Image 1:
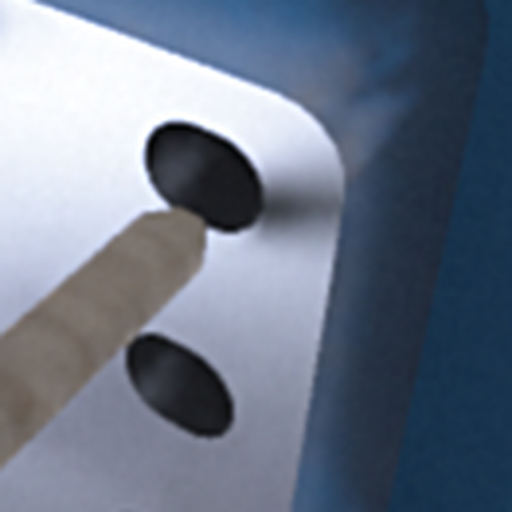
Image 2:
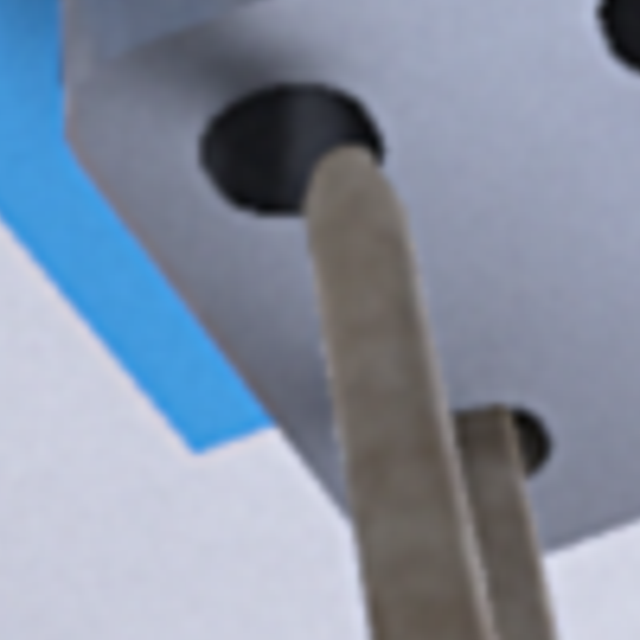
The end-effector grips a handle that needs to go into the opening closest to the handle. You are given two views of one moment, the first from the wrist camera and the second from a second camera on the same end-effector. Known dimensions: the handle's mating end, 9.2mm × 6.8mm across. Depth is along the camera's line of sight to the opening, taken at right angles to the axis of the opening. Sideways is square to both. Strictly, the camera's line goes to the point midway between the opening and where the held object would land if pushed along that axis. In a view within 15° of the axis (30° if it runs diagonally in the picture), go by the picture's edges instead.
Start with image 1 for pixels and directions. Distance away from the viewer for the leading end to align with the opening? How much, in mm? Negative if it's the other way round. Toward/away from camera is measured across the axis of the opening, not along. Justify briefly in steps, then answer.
Image 1: leading end at (186, 226), opening at (201, 176)
Image 2: leading end at (348, 171), opening at (292, 152)
Let g be the gap along the axis, d the offset away from image 1's camera, and s the offset downward in image 1
s ≈ 2.9 mm
In image 1 it looks 5.1 mm out along the axis: 0.67 g + 0.74 d - 0.01 s = 5.1
In image 2 it looks 3.8 mm across the axis (right is positive): 0.96 d + 0.28 s = 3.8
Solving: g = 4.2 mm, d = 3.1 mm
=> -3.1

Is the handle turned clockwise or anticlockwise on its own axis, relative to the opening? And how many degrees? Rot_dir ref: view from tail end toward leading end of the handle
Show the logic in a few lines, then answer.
Across its leading end, its midline runs from (165, 216) to (207, 237)
Matched to the opening, that would run from (165, 216) to (207, 237)
So it's rolled about 0°
=> 0 degrees
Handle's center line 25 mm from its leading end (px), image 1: (57, 346)
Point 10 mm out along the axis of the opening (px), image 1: (155, 217)
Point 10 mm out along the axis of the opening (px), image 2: (309, 260)
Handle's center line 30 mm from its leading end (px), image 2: (416, 550)
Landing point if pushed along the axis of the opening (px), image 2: (340, 126)
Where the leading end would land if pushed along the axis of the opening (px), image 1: (204, 209)
